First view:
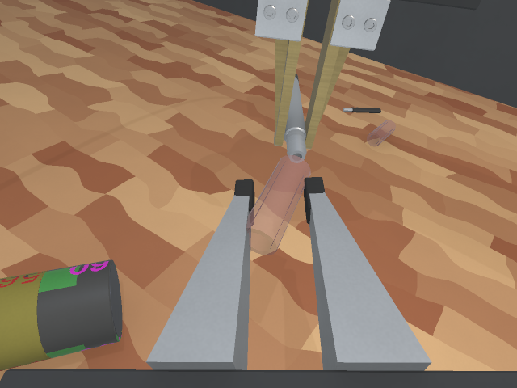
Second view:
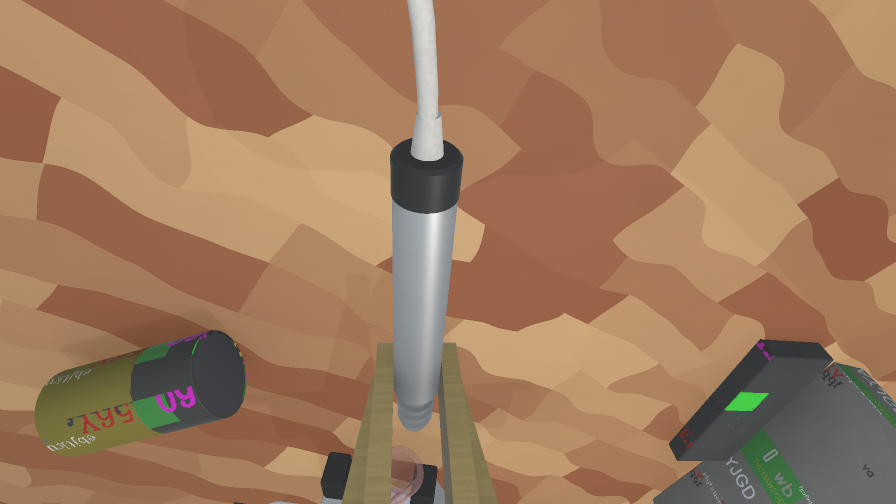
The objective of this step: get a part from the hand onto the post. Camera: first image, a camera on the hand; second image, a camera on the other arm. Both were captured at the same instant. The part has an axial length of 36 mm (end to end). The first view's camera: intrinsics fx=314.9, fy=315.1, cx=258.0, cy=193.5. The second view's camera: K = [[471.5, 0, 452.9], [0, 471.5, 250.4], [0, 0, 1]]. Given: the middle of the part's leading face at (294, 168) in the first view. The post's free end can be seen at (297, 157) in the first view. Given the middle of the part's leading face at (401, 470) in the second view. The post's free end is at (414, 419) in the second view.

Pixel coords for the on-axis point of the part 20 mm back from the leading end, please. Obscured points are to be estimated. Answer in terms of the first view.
(276, 204)
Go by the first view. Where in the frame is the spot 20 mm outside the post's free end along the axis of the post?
(300, 189)
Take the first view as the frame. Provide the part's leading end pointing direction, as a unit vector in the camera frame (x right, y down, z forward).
[0.39, -0.68, 0.63]
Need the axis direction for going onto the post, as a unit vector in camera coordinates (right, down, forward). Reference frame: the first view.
[0.02, -0.71, 0.71]
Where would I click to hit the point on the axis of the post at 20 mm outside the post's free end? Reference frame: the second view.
(413, 455)
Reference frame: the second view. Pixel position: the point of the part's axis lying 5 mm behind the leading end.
(394, 476)
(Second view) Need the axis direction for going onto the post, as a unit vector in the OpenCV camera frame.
[0.08, -0.75, -0.66]
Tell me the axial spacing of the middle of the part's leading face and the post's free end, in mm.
14.9
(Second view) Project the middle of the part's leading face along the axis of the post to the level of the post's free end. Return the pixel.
(401, 442)
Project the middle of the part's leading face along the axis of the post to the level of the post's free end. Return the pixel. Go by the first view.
(292, 144)
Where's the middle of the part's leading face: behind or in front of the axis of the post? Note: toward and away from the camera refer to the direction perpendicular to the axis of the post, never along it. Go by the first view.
In front
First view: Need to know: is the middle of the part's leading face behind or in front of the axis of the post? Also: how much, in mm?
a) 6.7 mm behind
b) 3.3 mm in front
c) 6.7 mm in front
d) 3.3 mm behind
c
